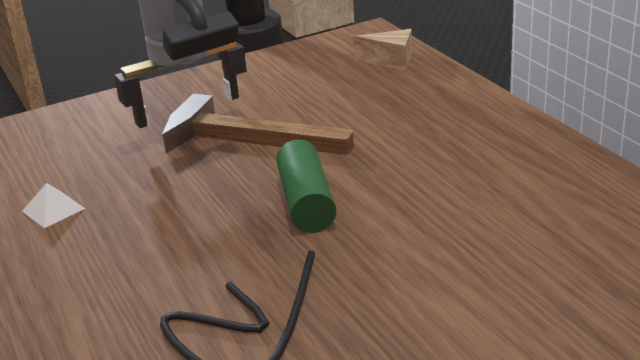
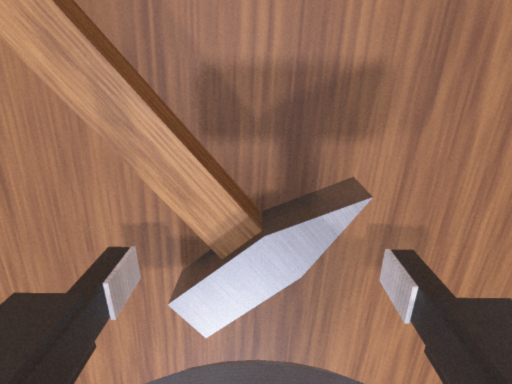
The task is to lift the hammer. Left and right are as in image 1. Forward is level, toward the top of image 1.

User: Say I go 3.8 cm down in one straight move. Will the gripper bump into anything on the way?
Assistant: Yes.
